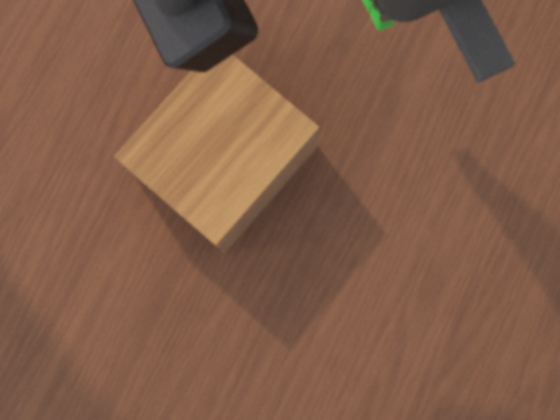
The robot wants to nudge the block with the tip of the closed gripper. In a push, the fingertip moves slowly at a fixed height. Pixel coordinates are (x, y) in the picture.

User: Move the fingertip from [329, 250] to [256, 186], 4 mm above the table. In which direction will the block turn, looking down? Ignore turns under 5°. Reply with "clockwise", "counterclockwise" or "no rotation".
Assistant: no rotation
